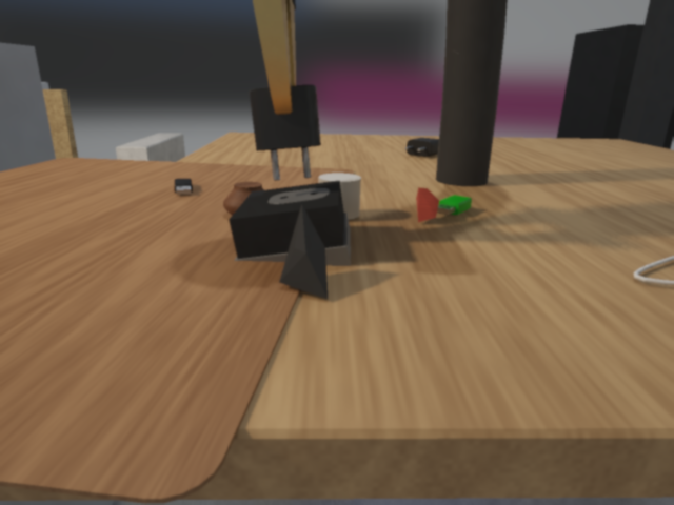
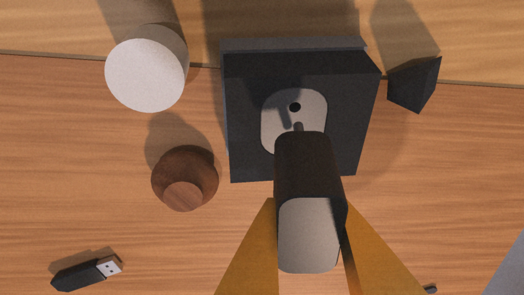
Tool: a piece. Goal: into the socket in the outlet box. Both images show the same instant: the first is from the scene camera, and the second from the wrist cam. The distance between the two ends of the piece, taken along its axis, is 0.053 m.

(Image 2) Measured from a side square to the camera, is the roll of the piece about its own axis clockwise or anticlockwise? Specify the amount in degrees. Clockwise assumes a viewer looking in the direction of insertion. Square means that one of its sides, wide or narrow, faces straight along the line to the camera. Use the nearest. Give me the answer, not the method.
Clockwise, 9°

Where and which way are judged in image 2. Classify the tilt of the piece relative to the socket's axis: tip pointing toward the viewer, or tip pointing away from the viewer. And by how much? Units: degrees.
Away, 5°

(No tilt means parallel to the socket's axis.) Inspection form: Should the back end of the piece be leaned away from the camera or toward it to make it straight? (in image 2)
The back end should be leaned 5° away from the camera.

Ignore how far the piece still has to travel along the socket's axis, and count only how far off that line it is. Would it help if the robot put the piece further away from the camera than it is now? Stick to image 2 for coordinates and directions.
No

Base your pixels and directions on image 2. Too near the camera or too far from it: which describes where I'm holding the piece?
Too far from it.

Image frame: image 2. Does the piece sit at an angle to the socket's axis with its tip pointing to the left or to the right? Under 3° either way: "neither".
Right

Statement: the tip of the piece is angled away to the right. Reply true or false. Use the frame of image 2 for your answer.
true
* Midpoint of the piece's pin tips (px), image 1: [292, 179]
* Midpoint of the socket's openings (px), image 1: [299, 195]
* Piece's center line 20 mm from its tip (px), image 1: [288, 145]
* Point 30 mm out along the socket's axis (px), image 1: [290, 147]
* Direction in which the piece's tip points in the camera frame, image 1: [0.08, 0.97, 0.24]
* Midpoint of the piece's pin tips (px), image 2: [296, 143]
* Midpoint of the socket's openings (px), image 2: [293, 124]
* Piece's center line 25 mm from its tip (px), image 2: [301, 180]
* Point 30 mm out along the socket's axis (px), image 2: [306, 168]
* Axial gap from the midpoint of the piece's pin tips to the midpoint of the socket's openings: 11 mm
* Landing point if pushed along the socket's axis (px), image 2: [292, 128]
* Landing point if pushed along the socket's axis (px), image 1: [295, 195]
